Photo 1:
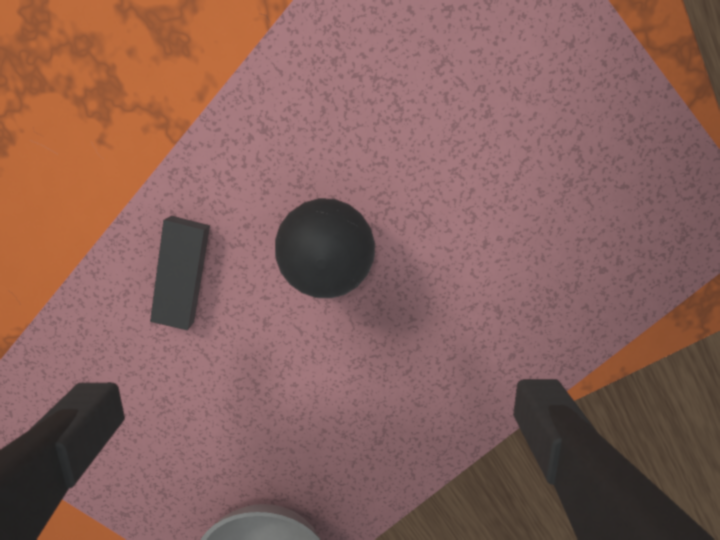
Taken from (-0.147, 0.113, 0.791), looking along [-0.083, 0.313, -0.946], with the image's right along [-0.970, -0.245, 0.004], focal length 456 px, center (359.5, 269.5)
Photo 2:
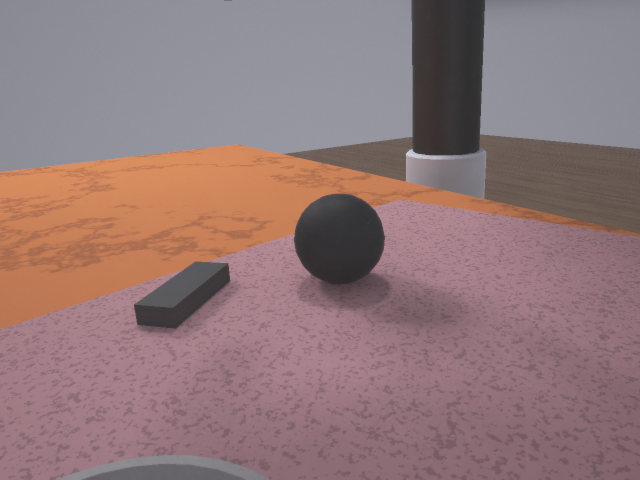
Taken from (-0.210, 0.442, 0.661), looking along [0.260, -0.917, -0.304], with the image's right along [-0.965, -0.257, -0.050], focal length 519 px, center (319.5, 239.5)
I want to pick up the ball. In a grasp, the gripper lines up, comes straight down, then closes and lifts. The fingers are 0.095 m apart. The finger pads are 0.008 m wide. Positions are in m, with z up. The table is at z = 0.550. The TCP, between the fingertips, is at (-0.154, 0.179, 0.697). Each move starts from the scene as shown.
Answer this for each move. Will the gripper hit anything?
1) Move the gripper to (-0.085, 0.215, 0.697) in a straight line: No.
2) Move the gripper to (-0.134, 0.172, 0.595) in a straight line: No.
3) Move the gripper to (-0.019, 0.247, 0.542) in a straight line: Yes.
